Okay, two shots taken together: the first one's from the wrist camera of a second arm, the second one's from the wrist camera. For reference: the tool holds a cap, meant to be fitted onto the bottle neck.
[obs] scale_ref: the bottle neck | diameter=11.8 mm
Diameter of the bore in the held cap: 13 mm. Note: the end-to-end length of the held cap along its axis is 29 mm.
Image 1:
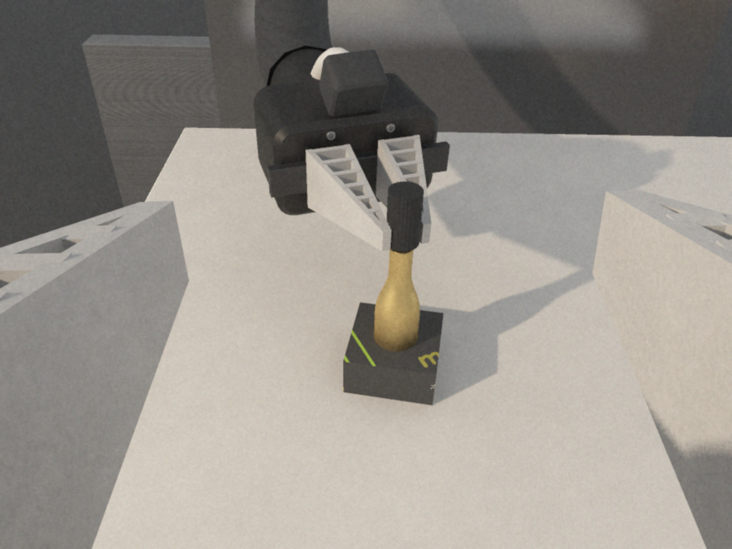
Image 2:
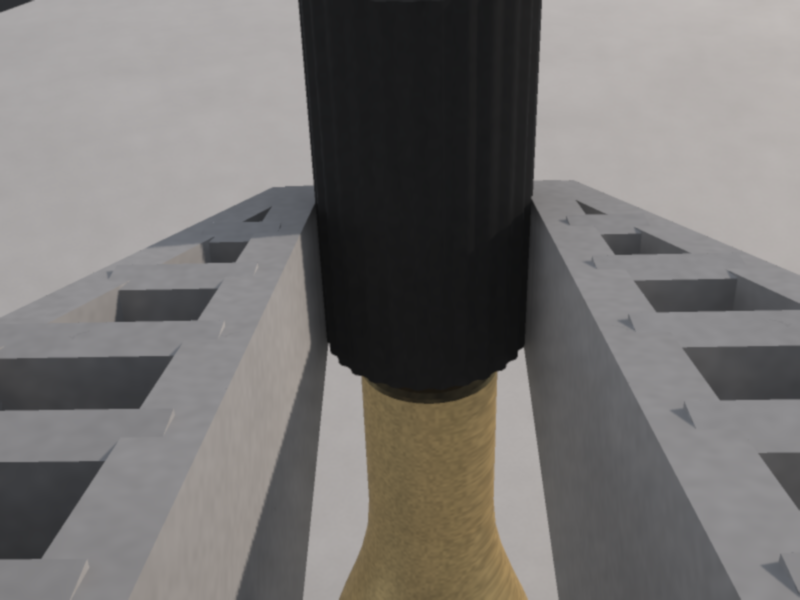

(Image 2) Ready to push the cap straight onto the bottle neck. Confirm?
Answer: Yes. It's lined up and straight, so slide it straight on.
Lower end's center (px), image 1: (402, 241)
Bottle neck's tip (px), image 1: (401, 246)
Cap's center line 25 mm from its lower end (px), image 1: (405, 197)
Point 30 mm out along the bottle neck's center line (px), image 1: (405, 194)
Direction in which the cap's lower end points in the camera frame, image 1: [-0.02, 0.79, 0.61]
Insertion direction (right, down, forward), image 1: [-0.02, 0.79, 0.61]
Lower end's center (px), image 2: (426, 331)
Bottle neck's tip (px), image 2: (428, 359)
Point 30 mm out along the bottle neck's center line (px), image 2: (423, 3)
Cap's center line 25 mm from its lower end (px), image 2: (420, 33)
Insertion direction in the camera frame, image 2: [0.03, 0.86, 0.51]
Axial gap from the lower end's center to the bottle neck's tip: 2.9 mm
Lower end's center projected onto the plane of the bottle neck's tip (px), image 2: (426, 359)
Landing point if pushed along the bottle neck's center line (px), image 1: (402, 246)
